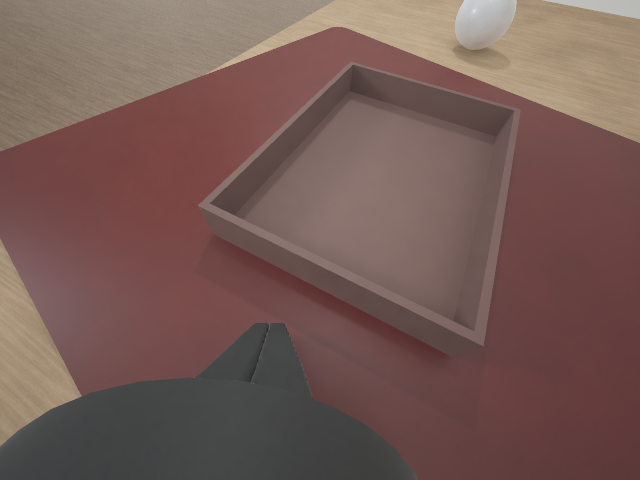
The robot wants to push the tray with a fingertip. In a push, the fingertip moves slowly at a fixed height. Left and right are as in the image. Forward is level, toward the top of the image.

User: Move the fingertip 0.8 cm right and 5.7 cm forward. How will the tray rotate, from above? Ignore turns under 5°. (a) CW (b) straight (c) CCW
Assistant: a
